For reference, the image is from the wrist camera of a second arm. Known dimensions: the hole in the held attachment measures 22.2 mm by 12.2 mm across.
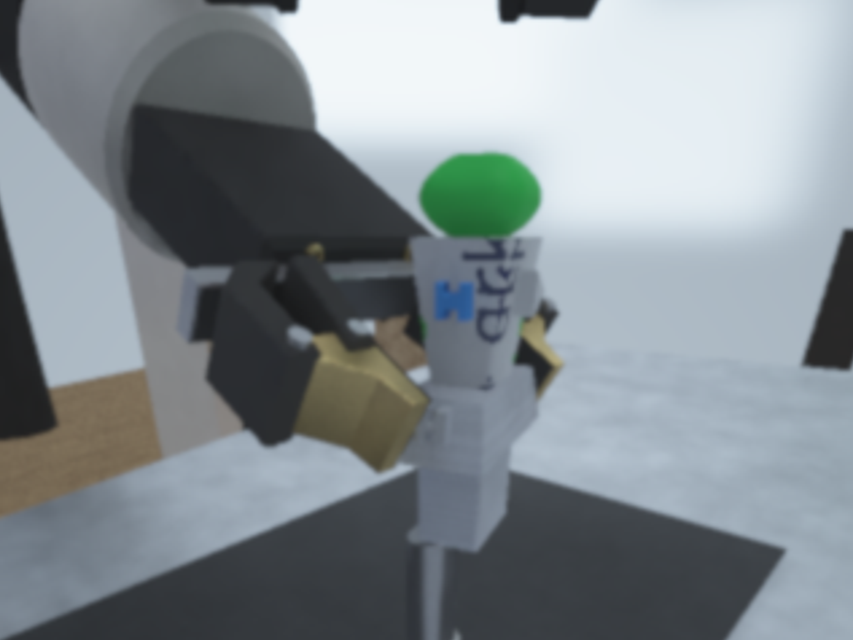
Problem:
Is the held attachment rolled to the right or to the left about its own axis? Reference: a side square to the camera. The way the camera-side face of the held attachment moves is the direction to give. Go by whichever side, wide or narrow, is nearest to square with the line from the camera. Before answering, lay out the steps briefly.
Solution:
Across its lower end, its midline runs from (435, 520) to (492, 531)
Square to the camera, that would run from (433, 524) to (493, 527)
So it's rolled about 19° to the left
So: left

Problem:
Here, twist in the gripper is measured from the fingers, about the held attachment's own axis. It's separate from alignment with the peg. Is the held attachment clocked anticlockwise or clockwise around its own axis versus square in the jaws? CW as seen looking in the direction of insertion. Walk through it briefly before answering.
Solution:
Across its lower end, its midline runs from (435, 520) to (492, 531)
Square in the fingers, that would run from (440, 516) to (487, 535)
So it's rolled about 17° anticlockwise
So: anticlockwise

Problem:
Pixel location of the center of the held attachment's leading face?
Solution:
(463, 525)

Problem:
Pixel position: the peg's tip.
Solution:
(434, 528)

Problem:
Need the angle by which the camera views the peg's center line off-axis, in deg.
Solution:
63°

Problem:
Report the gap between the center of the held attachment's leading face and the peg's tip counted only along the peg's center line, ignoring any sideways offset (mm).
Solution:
1.2 mm

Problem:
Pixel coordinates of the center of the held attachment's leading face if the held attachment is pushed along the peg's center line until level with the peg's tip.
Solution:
(463, 529)
